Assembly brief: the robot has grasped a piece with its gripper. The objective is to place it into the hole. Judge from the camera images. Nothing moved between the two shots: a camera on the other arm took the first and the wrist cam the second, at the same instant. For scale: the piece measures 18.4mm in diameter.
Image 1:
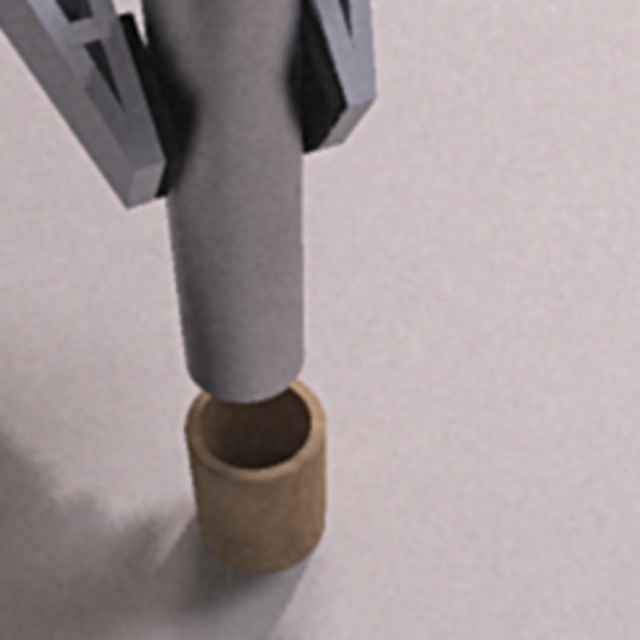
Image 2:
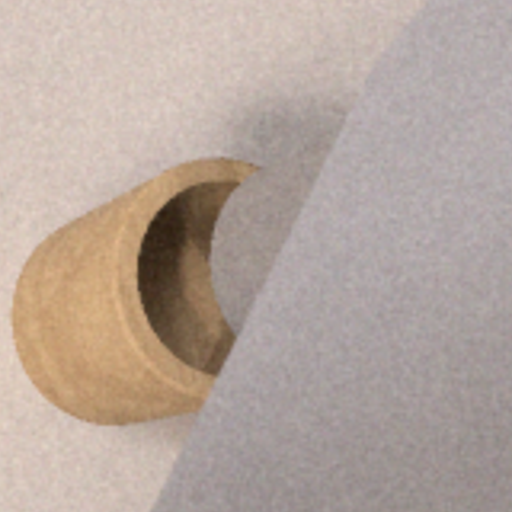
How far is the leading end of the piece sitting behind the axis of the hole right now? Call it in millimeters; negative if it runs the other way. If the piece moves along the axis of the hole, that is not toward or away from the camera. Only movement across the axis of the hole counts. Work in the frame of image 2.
-1
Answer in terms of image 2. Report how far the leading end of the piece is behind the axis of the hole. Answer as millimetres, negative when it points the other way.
-1
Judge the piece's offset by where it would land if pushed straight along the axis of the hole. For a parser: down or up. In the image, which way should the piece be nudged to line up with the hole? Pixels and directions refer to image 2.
up
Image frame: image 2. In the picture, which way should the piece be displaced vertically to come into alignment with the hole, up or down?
Up
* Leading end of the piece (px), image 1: (244, 356)
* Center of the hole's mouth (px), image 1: (255, 423)
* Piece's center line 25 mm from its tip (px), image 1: (236, 235)
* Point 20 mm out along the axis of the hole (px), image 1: (249, 344)
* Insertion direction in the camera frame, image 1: [0.07, 0.61, 0.79]
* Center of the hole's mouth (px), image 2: (229, 277)
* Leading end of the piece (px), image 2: (310, 264)
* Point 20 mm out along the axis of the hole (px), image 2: (334, 240)
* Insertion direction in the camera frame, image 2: [-0.49, 0.26, 0.83]
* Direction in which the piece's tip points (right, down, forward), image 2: [-0.47, 0.23, 0.86]
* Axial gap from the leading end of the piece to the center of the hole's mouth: 16 mm
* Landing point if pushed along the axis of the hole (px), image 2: (229, 292)
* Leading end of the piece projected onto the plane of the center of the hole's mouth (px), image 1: (249, 418)
